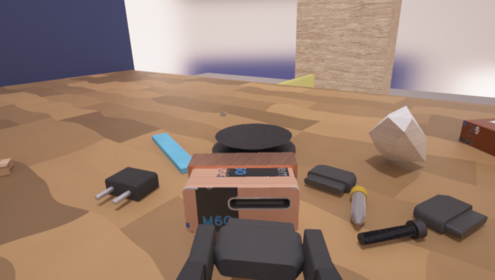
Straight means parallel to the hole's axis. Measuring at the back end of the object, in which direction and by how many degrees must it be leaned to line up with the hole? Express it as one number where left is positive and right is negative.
-4°

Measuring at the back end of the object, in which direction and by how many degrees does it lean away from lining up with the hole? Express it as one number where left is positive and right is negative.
+4°

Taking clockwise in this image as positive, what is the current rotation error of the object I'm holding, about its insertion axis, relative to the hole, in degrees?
+3°

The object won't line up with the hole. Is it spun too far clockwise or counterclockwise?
It's spun 3° too far clockwise.

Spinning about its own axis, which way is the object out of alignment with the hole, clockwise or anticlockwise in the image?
It's out clockwise.
